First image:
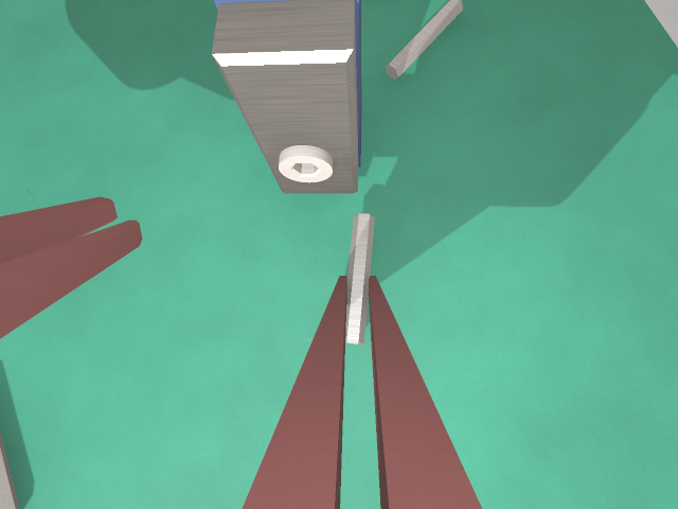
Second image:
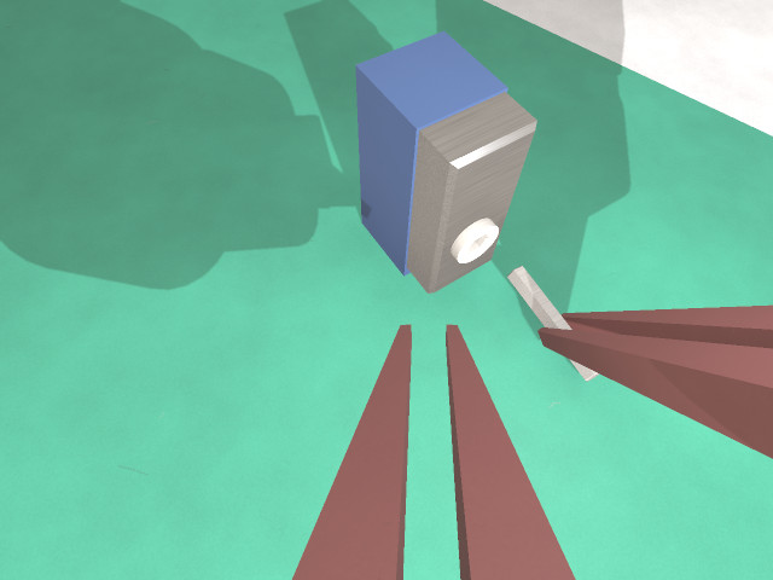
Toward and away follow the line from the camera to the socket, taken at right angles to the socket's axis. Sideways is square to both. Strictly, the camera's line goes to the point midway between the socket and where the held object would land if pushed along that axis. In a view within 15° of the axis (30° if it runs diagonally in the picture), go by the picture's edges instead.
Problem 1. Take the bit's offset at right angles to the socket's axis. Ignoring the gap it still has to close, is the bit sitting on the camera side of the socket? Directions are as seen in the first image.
No
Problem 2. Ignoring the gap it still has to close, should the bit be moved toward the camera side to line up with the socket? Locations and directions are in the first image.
Yes
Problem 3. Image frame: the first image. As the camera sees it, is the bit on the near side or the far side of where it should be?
the far side
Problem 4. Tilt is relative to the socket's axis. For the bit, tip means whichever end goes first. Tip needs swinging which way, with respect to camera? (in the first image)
Away from the camera.
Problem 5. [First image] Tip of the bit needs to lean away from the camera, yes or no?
Yes
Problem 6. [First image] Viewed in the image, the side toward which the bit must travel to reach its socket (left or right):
Left
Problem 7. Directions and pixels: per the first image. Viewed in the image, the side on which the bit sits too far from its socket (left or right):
Right
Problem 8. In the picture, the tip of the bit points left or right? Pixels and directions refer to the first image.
right
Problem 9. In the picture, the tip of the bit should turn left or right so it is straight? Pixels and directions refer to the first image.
left
